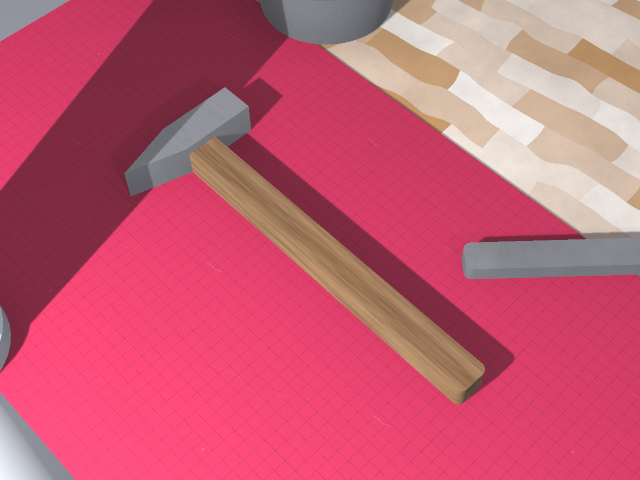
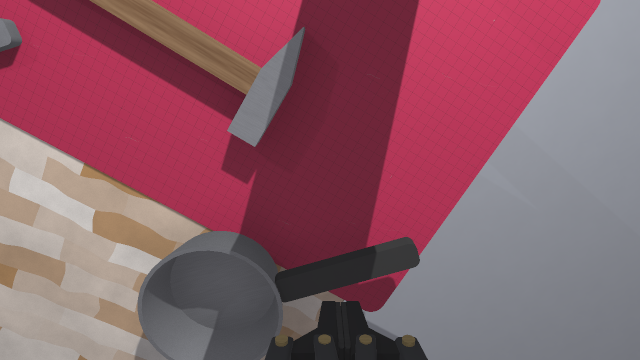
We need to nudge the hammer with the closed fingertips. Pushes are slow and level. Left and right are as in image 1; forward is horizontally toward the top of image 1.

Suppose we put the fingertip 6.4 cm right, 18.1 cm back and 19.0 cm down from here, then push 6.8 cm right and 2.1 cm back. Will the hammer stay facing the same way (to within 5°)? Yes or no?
No
